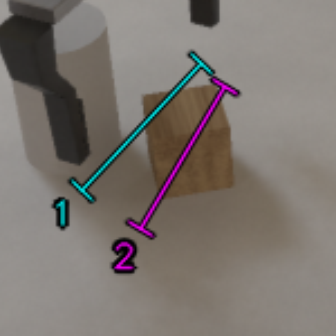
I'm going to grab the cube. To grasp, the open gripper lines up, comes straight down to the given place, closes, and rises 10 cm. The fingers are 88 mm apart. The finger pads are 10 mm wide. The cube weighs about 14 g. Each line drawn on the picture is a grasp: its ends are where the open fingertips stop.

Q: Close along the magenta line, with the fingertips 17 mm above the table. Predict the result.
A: It's held firmly, and lifts cleanly.
